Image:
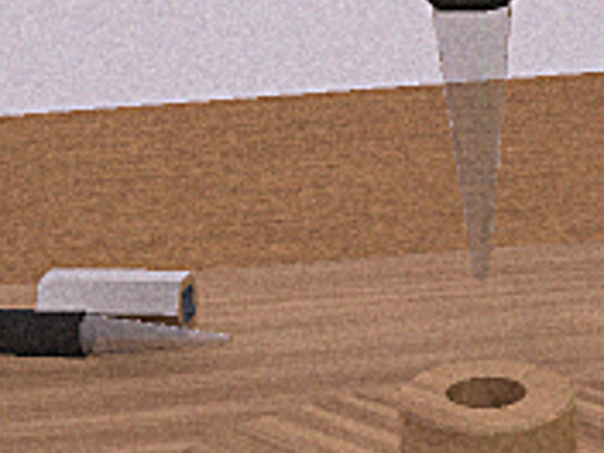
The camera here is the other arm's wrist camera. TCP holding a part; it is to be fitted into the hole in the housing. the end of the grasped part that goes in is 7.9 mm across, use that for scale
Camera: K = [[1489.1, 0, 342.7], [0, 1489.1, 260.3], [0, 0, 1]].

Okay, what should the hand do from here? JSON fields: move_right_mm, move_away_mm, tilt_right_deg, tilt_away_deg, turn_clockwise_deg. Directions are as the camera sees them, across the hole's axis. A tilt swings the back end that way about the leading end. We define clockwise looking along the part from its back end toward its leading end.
{"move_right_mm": 0.0, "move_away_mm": 0.0, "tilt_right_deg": 0, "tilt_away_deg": 0, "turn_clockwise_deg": 0}

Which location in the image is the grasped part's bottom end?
(481, 278)

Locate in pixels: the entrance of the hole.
(486, 392)

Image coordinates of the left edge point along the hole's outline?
(446, 393)

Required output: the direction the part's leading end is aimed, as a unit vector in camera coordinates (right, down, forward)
[0.07, 0.95, 0.31]

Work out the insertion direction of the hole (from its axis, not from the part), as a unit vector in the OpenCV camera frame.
[0.07, 0.95, 0.31]

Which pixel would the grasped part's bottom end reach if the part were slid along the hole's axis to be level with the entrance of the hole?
(486, 392)

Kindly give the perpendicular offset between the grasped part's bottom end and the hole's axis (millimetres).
0.0 mm
